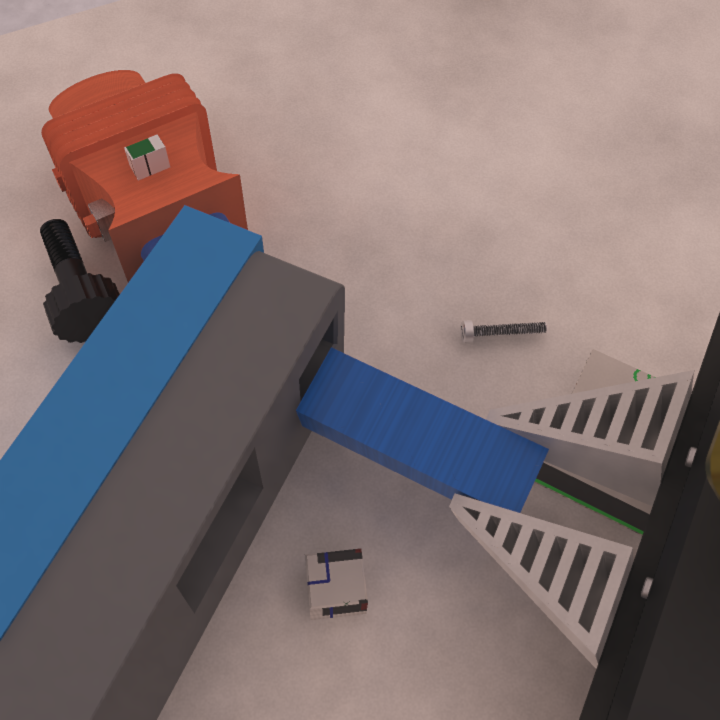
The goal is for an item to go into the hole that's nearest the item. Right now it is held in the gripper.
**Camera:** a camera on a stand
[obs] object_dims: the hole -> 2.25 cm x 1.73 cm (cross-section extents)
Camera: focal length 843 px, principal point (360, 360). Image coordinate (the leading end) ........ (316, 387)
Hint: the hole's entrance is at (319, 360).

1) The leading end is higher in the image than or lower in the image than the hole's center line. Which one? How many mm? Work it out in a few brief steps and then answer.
Leading end at (316, 387), hole at (319, 360)
Gap along the axis ≈ 1.6 mm
Pushed straight in, it lands at (311, 385)
Its miss has a component of 25.5 px down in the image
Scale that way ≈ 3.48 px/mm
Offset = 25.5 / 3.48 = 7.3 mm
So: lower, 7.3 mm
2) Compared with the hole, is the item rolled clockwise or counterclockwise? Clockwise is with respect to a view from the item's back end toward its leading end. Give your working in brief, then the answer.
Across its leading end, its midline runs from (299, 418) to (333, 356)
Matched to the hole, that would run from (298, 416) to (333, 359)
So it's rolled about 10° counterclockwise
So: counterclockwise
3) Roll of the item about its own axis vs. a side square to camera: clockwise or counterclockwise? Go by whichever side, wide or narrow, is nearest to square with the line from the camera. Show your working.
Across its leading end, its midline runs from (299, 418) to (333, 356)
Square to the camera, that would run from (300, 420) to (332, 354)
So it's rolled about 14° clockwise
So: clockwise
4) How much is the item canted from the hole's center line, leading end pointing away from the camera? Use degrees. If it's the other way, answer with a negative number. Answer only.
1
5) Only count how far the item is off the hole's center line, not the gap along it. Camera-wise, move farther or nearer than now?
Nearer
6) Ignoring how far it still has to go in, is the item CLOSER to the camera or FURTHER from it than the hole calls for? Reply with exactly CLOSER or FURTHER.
FURTHER
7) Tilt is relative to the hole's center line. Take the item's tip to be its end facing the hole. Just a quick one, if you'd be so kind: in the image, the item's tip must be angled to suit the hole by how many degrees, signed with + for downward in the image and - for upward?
+2°
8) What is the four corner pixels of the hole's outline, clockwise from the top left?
(336, 314), (336, 345), (302, 406), (300, 378)
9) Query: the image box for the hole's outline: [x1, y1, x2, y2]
[300, 314, 336, 406]
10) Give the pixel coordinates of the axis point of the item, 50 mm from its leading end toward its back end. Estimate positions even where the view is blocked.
(475, 463)
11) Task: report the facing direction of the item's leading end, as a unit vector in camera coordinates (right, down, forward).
[-0.89, -0.41, 0.20]
